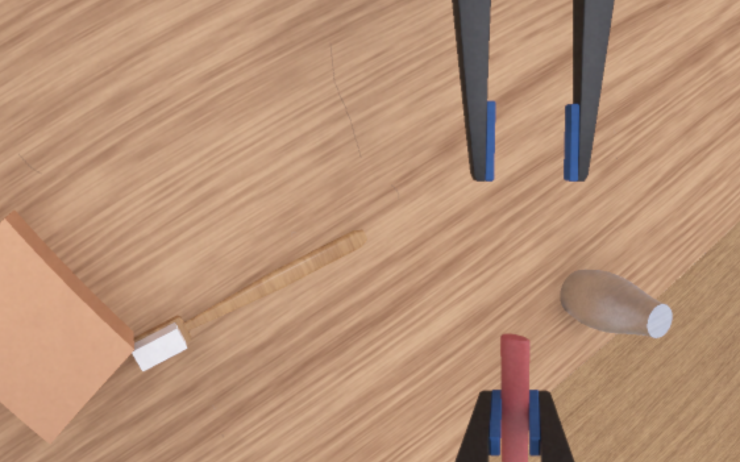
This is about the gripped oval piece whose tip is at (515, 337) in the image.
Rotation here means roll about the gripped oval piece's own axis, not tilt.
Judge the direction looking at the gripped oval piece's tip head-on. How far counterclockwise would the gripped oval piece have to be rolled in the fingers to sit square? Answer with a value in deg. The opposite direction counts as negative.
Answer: 25
